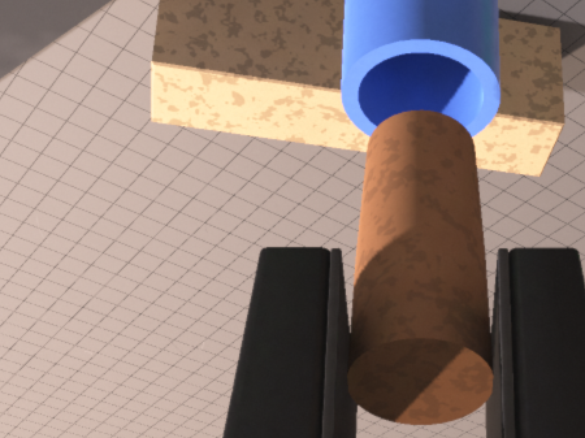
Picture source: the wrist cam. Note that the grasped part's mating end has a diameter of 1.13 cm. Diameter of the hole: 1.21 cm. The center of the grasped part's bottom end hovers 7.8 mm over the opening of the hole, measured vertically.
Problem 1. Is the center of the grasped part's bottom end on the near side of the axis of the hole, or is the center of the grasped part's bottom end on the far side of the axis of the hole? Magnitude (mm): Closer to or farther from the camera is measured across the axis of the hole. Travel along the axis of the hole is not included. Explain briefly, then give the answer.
Tip at (421, 152), hole at (420, 97)
Gap along the axis ≈ 7.8 mm
Pushed straight in, it lands at (421, 86)
Its miss has a component of 11.3 px to the near side
Scale that way ≈ 7.26 px/mm
Offset = 11.3 / 7.26 = 1.6 mm
So: 1.6 mm to the near side

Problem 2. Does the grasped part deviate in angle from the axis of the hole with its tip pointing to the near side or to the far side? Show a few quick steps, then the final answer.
If it were straight, the grasped part would be seen about 51° from end-on
It's seen about 43° from end-on
Its tail end leans 51 - 43 = 8° to the near side, so its tip points to the far side
So: Far side

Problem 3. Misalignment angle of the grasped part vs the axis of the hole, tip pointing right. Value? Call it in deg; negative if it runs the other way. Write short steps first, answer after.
Tip at (421, 152)
20 mm back along its center line: (420, 321)
If it were straight, that would be at (419, 339)
The difference has a component of 0.7 px right
At about 11.8 px/mm, that's 0.7 / 11.8 = 0.1 mm
Its tail end leans asin(0.1 / 20) = 0° that way
So: 0

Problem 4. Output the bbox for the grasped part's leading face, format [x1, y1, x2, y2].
[367, 110, 475, 191]

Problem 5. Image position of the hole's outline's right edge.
(483, 98)

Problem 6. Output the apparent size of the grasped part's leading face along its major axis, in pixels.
108

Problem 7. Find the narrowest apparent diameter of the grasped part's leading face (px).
81

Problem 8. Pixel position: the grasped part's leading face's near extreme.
(421, 110)

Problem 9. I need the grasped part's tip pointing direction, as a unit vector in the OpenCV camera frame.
[-0.01, -0.85, 0.53]
